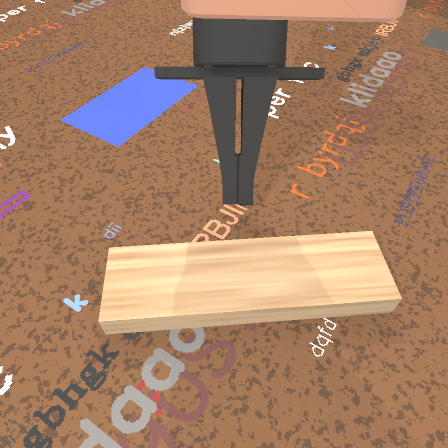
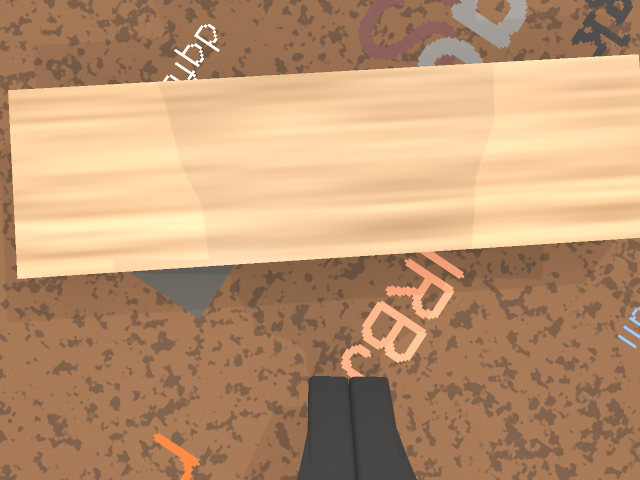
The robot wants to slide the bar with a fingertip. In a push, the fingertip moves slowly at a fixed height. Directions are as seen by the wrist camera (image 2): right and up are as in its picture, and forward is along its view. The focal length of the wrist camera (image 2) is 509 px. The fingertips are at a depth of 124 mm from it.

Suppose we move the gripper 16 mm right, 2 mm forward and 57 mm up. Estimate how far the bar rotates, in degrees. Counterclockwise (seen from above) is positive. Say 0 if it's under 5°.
20

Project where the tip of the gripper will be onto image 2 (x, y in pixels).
[410, 162]
